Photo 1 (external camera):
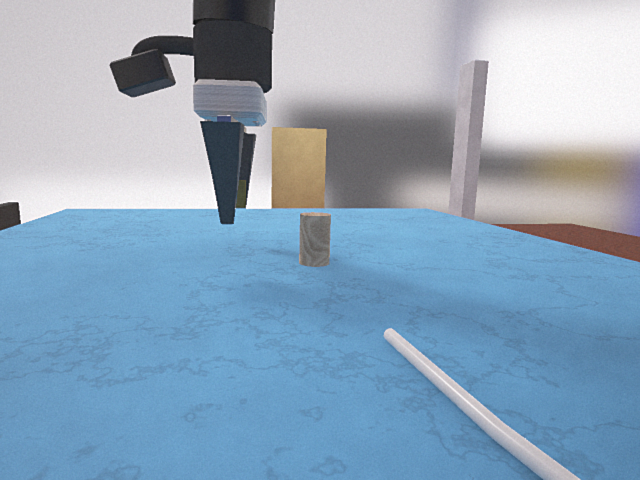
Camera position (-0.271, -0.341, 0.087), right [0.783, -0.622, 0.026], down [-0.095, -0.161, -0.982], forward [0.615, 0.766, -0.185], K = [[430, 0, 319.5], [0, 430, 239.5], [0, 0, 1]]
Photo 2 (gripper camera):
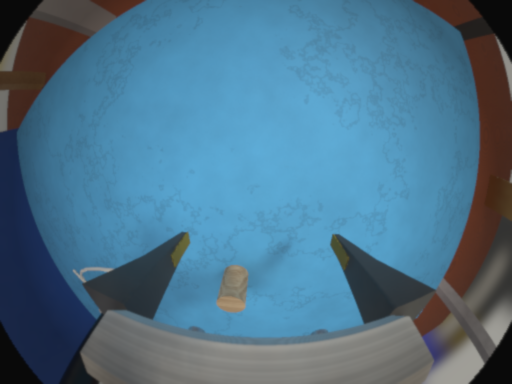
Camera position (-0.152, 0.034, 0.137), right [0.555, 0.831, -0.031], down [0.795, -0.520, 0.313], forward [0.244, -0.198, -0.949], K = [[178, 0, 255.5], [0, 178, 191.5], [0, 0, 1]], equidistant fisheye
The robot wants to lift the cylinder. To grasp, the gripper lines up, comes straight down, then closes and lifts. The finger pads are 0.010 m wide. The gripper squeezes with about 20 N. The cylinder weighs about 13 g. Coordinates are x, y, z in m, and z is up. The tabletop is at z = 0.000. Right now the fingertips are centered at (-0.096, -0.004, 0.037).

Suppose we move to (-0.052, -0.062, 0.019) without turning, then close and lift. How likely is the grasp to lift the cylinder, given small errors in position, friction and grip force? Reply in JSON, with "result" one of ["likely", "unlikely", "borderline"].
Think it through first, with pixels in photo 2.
Open fingertips: (187, 281) and (286, 287)
Their height above the table: 0.019 m
Way in: clear.
The fingers overlap it by 0.023 m from their tips.
Width at the pads: 0.025 m
Once gripped, the pads press on it head-on.
Weight: about 13 g
Center of mass: (233, 288), 0.000 m horizontally from the middle of where it's gripped
The pads can hold that.
Answer: {"result": "likely"}

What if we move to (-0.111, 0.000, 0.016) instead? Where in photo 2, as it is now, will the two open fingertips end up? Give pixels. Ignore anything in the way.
(189, 206) and (319, 208)

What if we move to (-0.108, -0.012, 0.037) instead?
(171, 229) and (313, 233)
